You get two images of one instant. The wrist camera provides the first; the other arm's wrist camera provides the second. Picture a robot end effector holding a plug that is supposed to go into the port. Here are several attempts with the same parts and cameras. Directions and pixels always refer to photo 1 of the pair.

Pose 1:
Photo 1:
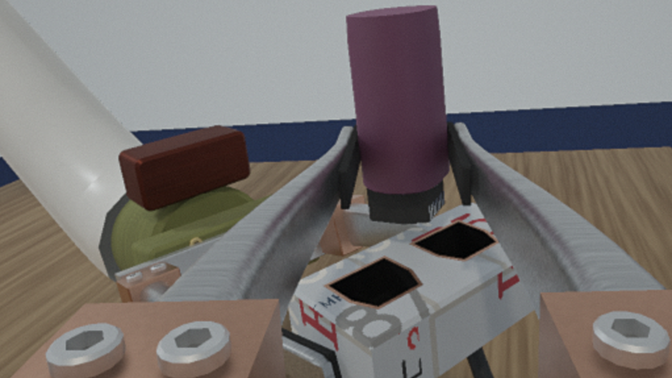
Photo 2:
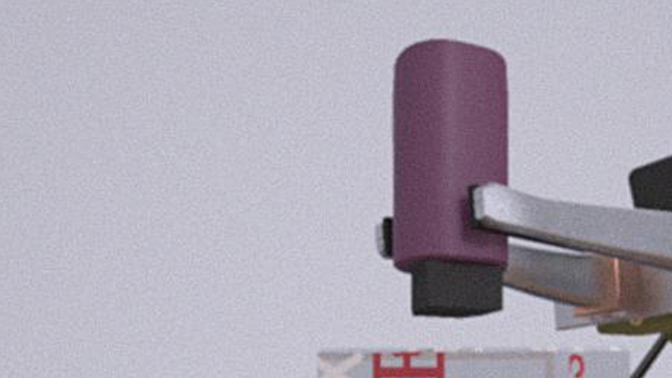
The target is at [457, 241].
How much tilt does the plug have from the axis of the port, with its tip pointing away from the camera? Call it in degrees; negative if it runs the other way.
0.0

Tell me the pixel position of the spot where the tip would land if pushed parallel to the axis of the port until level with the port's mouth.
[412, 236]

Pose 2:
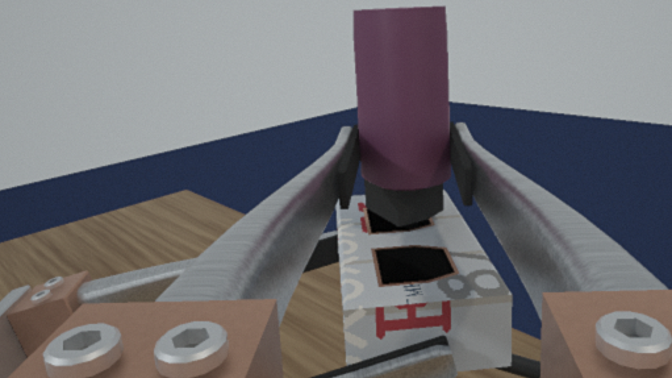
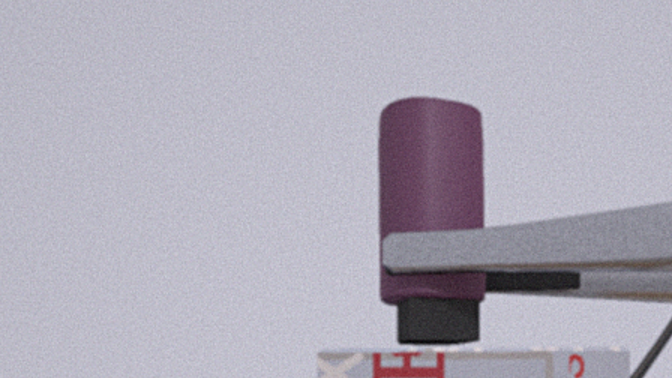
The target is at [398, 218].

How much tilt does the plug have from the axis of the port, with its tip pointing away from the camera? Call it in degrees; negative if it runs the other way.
-0.4

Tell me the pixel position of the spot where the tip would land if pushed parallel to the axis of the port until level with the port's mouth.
[407, 219]
